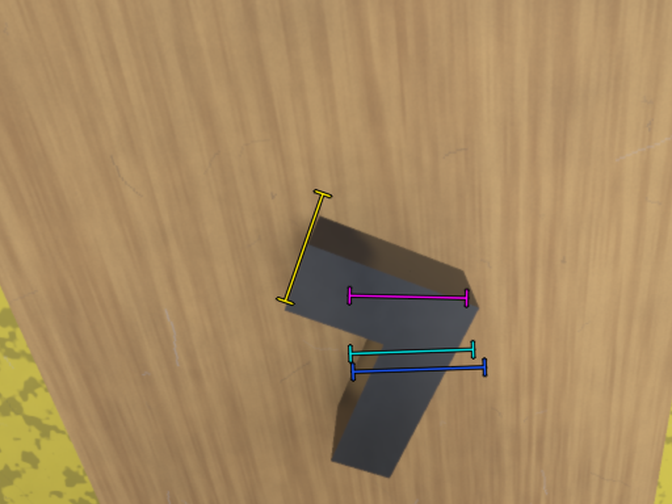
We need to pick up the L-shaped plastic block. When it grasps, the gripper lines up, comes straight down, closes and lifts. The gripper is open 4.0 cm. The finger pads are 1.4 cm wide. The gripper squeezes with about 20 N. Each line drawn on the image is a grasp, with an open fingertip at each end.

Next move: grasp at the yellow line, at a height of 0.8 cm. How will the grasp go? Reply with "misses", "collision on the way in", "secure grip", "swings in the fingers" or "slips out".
secure grip
